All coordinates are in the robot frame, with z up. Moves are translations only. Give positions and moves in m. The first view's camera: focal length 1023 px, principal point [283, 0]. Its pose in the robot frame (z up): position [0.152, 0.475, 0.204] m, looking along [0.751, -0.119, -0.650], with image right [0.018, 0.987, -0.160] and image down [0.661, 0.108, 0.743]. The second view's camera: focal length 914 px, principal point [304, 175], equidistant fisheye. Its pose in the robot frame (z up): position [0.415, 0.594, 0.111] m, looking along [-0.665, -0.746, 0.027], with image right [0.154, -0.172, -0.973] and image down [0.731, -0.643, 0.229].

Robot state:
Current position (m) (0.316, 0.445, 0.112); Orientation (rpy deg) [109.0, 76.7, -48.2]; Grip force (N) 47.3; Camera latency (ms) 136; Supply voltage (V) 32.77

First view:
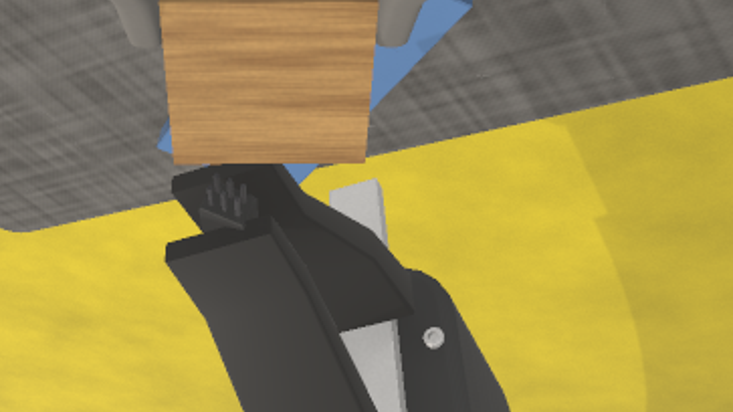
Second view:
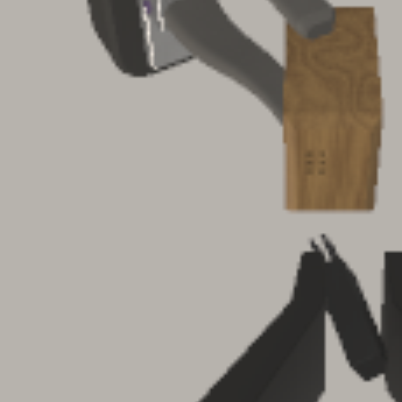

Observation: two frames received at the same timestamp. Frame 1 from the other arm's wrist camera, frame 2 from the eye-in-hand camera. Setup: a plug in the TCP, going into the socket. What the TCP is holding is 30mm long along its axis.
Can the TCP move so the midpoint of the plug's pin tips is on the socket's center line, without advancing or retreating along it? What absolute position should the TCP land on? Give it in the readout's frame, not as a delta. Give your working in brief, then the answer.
Now at (0.316, 0.445, 0.112)
Move by (0.000, 0.010, -0.001)
x: 0.316 + 0.000 = 0.316
y: 0.445 + 0.010 = 0.455
z: 0.112 - 0.001 = 0.111
So: (0.316, 0.455, 0.111)
